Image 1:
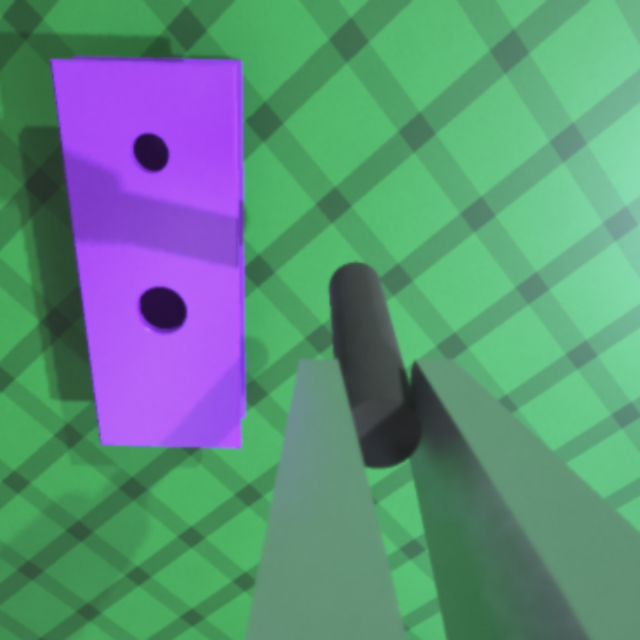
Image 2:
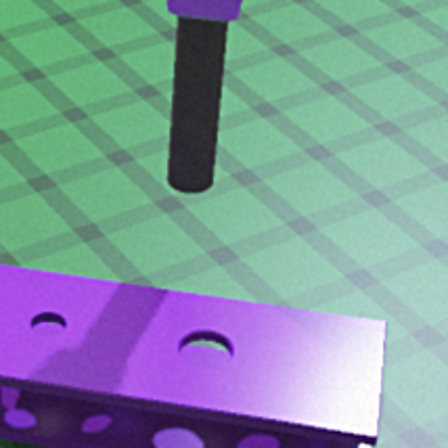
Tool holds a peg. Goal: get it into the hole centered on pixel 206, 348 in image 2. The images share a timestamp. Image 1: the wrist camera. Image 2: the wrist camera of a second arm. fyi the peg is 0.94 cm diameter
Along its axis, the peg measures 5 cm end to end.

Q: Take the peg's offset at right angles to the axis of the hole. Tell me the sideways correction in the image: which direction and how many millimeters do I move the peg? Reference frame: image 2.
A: Right, 6.0 mm

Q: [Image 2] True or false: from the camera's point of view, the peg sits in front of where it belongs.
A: False
